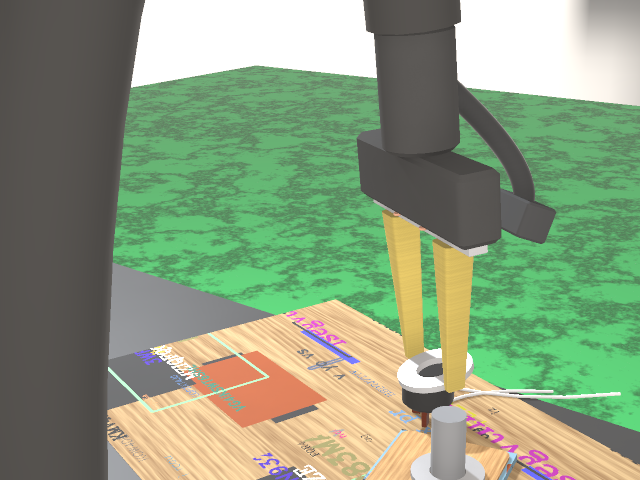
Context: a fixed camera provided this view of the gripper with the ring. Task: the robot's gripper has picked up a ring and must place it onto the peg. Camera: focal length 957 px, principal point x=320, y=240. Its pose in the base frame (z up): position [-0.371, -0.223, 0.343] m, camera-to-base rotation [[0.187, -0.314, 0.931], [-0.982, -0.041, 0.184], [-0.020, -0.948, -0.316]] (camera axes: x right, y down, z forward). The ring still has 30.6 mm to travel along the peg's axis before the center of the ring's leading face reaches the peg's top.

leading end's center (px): x=436, y=372
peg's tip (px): x=449, y=414
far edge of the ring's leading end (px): x=436, y=354
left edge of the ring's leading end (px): x=398, y=379
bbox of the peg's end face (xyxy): [431, 405, 466, 422]
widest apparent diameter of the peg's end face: 35 px
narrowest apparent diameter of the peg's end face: 17 px
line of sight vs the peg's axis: 61°
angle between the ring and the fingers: 10°
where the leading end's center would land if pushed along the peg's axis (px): x=435, y=415

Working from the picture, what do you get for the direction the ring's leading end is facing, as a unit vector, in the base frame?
[0.07, -0.24, -0.97]

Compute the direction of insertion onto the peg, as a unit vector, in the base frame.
[0.00, 0.00, -1.00]

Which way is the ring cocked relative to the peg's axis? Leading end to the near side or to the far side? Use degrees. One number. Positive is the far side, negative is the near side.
3

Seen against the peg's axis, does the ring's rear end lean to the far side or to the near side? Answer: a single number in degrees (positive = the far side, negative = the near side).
-3

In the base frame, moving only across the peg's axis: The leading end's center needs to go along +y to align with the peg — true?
no

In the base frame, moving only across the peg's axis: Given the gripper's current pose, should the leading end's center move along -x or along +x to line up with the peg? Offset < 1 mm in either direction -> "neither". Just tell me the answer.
+x

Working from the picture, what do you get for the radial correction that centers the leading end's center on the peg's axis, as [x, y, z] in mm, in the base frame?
[2.4, -8.9, 0.0]
